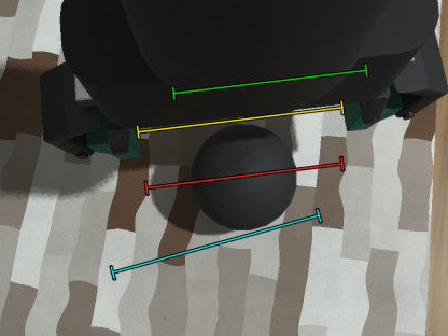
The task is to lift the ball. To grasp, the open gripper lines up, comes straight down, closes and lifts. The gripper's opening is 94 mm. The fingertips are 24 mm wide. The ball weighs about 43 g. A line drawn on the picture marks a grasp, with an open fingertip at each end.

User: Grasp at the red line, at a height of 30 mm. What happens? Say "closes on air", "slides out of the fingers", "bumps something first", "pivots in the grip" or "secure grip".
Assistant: secure grip
